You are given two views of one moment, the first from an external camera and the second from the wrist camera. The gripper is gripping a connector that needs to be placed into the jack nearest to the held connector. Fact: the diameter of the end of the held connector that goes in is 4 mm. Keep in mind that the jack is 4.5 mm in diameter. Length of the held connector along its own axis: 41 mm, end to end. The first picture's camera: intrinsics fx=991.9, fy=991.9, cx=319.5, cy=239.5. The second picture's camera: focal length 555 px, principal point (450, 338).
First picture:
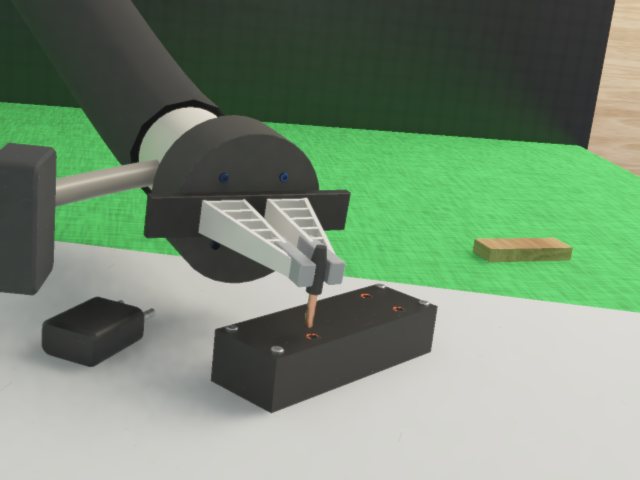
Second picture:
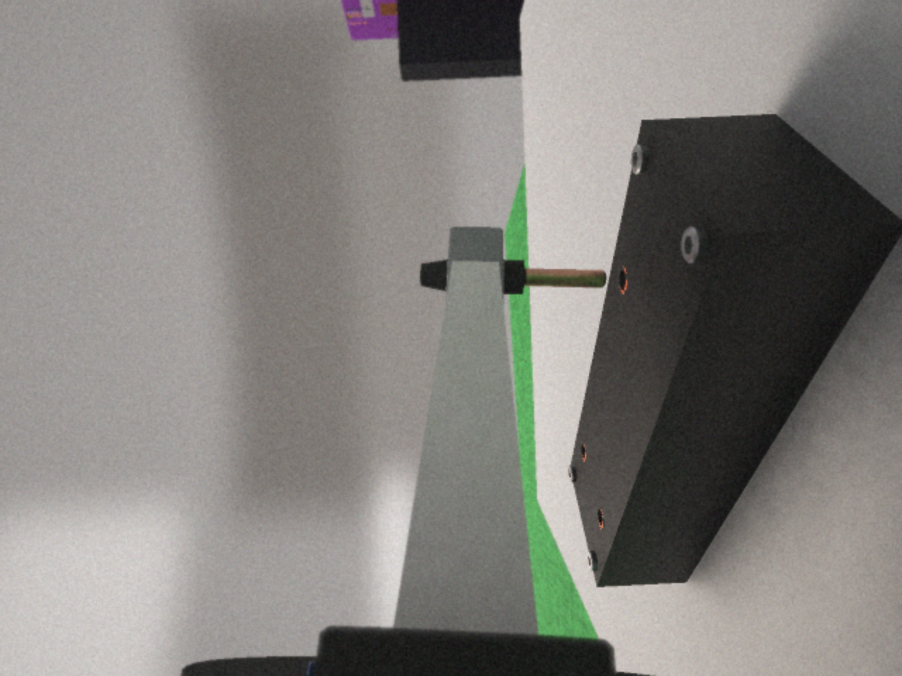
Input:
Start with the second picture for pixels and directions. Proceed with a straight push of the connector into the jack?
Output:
No. Swing the connector's back end 4 degrees down in the image and 3 degrees toward the camera, pivoting on its leading end. Shift the connector 3.1 mm away from the camera. Then guide it straight in.
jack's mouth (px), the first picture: (313, 336)
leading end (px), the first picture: (307, 326)
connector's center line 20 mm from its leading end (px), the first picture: (314, 287)
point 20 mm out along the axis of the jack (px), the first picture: (317, 296)
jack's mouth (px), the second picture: (622, 280)
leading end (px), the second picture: (605, 279)
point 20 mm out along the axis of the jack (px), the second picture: (534, 284)
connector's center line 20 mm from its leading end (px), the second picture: (514, 277)
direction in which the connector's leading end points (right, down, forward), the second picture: [1.00, 0.03, -0.04]
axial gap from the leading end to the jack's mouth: 4.9 mm
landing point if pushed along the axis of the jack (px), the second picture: (626, 278)
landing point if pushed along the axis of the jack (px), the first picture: (306, 336)
